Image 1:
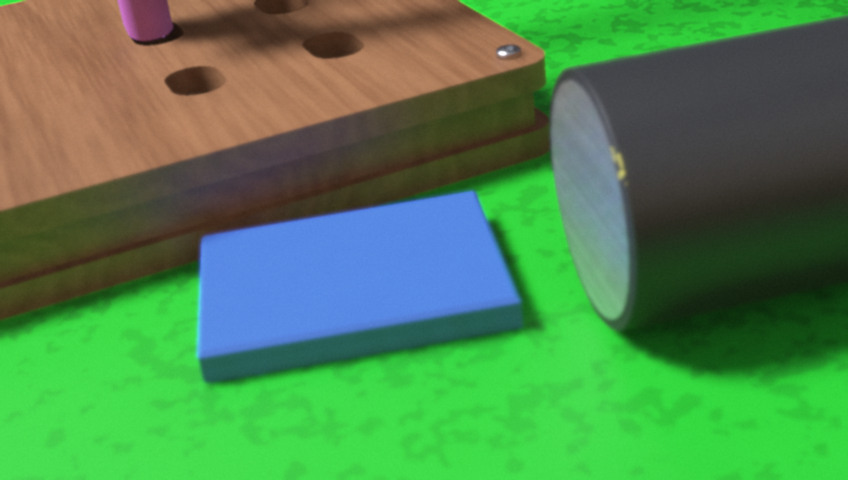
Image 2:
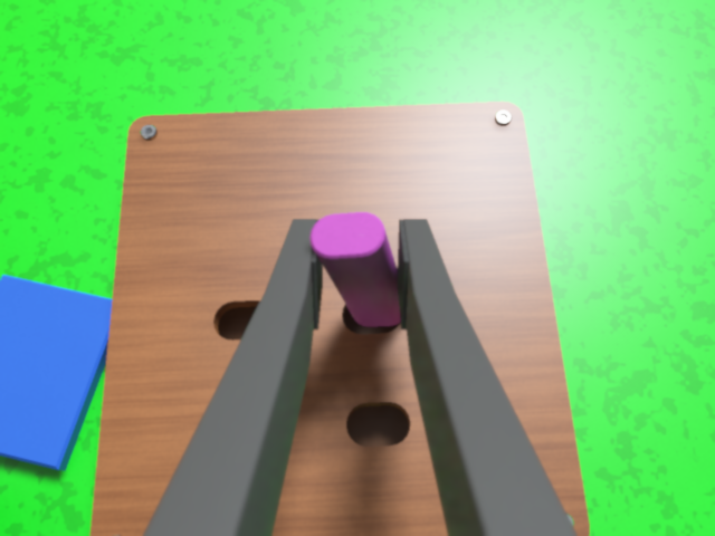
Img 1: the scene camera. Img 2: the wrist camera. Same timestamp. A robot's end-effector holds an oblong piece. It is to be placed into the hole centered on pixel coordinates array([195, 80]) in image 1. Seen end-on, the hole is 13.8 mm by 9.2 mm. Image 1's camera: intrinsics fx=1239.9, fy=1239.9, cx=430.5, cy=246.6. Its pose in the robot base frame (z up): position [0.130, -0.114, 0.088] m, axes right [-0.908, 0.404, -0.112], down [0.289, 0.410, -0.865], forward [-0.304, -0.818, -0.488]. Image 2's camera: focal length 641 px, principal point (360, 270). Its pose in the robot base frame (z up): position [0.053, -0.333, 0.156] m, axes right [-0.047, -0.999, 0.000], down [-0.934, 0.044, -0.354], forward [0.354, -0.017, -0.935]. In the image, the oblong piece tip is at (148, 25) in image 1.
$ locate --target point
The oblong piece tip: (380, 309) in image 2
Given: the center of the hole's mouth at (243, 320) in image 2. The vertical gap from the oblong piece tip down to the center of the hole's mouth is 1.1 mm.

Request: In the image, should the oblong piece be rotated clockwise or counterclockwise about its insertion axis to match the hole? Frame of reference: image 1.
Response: counterclockwise

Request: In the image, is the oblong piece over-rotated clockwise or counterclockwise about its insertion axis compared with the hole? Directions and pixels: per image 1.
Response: clockwise

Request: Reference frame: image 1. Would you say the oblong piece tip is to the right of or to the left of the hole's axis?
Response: Left

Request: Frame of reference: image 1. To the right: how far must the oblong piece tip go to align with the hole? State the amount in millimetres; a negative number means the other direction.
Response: 5.7

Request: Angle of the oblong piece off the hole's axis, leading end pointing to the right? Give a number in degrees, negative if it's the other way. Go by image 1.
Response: -0.2

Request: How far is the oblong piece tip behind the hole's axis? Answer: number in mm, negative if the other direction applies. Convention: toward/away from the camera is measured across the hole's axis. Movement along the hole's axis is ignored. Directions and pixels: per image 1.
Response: 30.3

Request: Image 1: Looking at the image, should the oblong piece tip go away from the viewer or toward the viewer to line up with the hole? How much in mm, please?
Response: 30.3 mm toward

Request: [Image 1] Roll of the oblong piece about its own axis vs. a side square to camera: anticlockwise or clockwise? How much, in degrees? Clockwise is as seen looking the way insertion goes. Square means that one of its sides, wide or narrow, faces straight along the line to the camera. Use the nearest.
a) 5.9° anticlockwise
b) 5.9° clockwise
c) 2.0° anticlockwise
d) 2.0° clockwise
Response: a

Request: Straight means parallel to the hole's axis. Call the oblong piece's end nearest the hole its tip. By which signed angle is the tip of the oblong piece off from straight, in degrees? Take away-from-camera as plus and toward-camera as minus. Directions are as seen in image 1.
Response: +9.5°

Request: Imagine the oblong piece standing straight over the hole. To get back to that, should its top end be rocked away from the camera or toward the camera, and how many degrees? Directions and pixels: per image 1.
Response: Away from the camera, 9.5 degrees.
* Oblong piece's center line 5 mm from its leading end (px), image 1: (142, 1)
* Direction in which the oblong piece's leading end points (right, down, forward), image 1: [0.07, 0.78, 0.62]
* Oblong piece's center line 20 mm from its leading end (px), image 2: (366, 277)
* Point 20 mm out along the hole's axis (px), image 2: (226, 291)
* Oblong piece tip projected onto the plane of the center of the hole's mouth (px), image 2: (379, 310)
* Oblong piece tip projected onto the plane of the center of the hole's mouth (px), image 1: (149, 31)

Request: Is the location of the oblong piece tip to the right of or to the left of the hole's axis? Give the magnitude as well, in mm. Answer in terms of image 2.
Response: 30.3 mm right
